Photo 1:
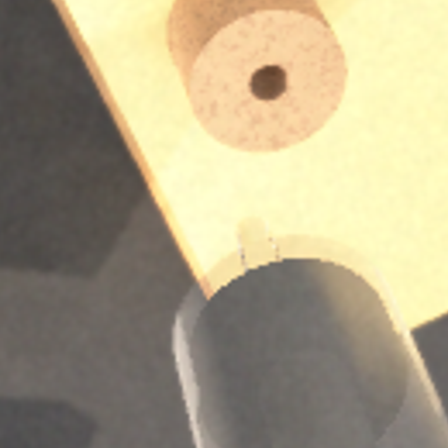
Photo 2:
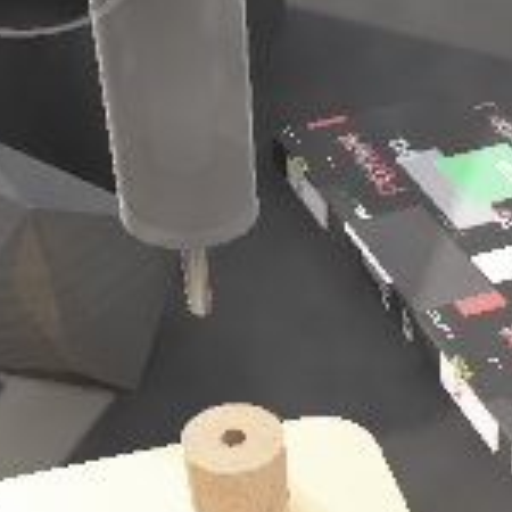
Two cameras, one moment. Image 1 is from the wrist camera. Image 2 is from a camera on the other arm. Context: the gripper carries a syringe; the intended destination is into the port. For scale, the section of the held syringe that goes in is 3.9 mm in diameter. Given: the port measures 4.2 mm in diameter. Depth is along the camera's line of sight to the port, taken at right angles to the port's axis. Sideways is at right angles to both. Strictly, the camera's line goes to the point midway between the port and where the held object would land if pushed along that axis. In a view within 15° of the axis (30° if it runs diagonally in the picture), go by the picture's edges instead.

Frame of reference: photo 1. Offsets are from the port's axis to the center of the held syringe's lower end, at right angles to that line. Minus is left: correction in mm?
7 mm

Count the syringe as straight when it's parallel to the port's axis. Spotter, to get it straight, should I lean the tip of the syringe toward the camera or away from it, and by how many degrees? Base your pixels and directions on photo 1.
Toward the camera, 2°

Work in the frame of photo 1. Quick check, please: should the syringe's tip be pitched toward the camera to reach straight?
Yes

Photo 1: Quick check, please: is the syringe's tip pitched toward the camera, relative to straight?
No

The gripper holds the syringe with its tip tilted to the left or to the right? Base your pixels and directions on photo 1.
The tip is tilted to the right.

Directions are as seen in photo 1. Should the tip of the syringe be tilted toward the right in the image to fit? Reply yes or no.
no

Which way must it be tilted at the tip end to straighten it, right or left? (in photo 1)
left

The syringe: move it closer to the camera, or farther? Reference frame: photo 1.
Closer

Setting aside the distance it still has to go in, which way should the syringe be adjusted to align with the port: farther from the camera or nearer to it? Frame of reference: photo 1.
Nearer

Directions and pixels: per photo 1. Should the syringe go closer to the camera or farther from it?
Closer
